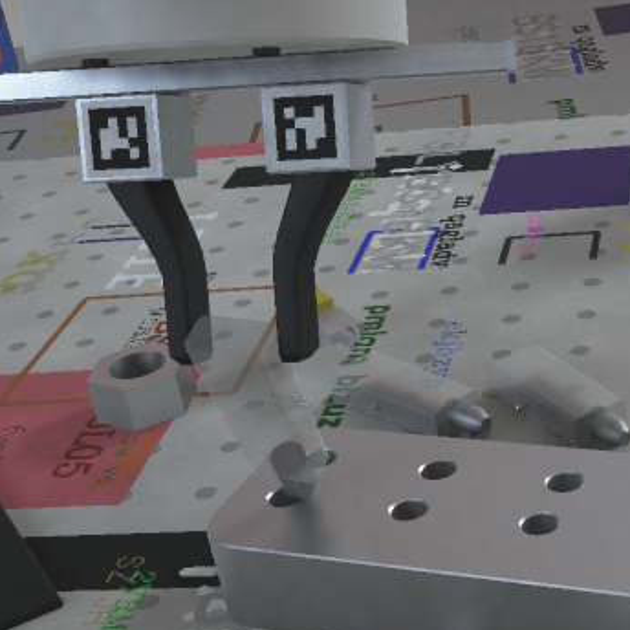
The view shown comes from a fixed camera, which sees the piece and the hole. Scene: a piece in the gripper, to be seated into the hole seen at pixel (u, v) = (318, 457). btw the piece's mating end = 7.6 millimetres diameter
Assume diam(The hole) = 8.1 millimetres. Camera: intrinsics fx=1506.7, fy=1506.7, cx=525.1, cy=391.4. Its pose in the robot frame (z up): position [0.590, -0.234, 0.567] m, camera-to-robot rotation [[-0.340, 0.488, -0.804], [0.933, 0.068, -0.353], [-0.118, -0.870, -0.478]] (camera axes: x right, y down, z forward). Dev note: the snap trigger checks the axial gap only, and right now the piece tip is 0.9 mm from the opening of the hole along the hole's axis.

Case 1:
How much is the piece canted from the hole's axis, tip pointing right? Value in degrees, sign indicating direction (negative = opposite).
8

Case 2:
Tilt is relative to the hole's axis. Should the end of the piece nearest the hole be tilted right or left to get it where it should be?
left

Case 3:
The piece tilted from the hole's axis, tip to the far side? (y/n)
Yes

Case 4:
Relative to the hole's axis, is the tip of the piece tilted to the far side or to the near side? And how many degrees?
19 degrees to the far side

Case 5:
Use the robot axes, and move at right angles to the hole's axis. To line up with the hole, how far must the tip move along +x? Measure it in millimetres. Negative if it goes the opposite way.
-15.4

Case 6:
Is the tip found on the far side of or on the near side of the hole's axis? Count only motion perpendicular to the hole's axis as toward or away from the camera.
Near side

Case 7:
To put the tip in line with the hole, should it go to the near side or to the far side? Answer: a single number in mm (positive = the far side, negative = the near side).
15.2

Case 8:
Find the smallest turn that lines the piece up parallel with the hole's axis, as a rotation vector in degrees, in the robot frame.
[3, -20, 0]

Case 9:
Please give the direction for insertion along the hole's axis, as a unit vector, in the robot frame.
[0.00, 0.00, -1.00]

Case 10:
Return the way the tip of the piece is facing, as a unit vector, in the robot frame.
[-0.35, -0.06, -0.94]
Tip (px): (304, 491)
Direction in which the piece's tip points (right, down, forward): [0.17, 0.64, 0.75]
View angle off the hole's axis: 60 degrees
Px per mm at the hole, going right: 4.3
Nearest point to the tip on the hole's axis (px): (318, 454)
